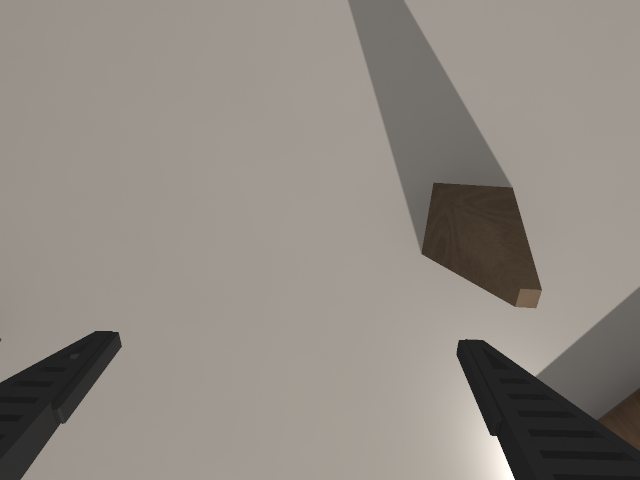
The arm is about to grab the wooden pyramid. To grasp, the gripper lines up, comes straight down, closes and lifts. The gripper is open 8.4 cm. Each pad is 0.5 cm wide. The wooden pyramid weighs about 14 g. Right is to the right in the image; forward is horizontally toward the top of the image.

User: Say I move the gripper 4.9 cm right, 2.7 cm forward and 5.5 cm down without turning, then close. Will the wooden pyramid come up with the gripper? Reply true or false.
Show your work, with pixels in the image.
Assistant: Open fingertips: (322, 179) and (567, 182)
Their height above the table: 1.8 cm
Way in: clear.
Between the pads: nothing. They close 0.7 cm to the side of it.
Answer: false
